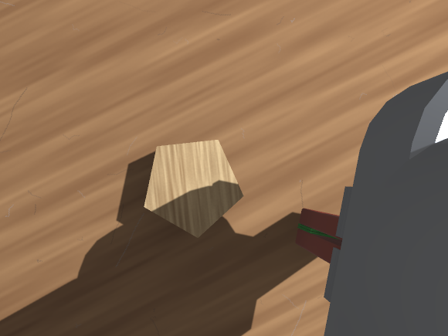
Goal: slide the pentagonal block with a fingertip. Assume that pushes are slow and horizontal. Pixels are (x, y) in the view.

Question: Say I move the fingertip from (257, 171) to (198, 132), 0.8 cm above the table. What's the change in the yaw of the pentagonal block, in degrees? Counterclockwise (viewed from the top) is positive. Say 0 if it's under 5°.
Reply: 27
